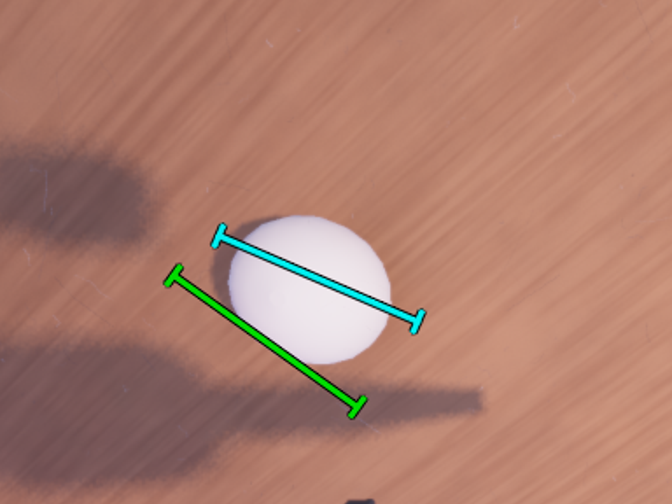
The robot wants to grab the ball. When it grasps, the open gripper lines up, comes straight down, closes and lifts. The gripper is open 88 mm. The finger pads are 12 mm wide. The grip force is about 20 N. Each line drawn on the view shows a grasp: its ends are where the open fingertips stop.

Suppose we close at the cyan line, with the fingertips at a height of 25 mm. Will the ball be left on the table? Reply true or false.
false
